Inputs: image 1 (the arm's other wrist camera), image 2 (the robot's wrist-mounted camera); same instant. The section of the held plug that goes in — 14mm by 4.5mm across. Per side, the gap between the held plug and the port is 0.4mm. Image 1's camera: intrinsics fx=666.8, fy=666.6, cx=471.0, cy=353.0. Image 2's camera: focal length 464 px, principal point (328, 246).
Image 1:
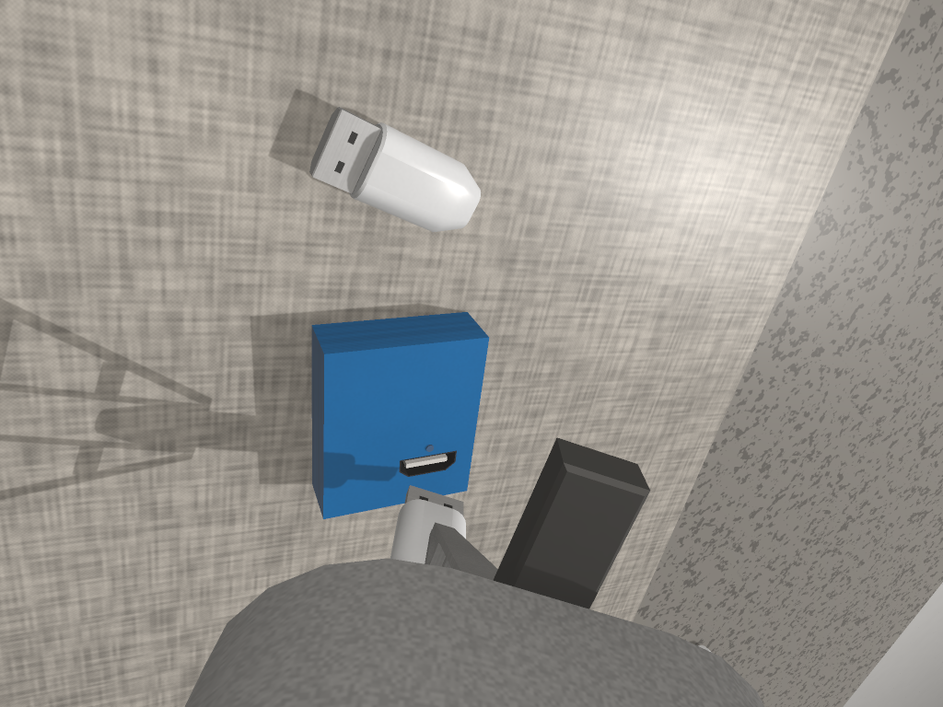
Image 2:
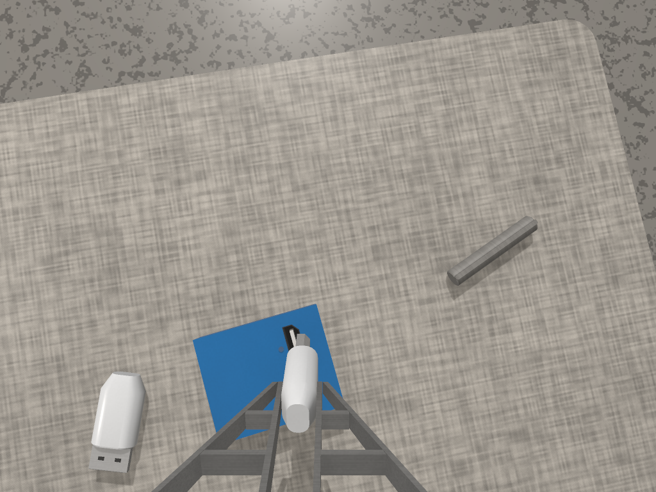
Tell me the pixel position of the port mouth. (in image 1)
(427, 464)
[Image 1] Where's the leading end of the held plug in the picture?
(433, 500)
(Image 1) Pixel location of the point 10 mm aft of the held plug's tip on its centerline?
(431, 523)
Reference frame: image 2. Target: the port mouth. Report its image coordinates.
(295, 344)
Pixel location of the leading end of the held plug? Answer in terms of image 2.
(303, 350)
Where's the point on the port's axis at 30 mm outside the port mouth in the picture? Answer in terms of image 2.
(294, 355)
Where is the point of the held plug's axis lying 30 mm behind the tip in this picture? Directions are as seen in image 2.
(298, 406)
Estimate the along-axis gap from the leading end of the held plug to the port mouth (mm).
10.2 mm
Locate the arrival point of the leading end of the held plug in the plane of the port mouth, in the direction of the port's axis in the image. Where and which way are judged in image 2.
(303, 347)
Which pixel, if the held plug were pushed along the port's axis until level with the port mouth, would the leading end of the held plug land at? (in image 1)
(420, 474)
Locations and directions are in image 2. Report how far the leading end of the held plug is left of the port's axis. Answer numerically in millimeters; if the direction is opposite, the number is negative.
-3.2
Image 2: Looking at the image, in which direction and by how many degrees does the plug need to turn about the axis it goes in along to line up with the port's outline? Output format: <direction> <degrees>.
counterclockwise 15
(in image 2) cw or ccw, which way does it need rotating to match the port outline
ccw
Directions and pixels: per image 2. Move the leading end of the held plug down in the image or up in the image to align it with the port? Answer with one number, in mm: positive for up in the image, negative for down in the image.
1.0
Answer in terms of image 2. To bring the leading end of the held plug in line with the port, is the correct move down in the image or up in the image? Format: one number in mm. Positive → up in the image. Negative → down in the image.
1.0
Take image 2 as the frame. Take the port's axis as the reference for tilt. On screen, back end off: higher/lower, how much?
Lower, 26°
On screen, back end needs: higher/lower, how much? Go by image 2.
Higher, 26°
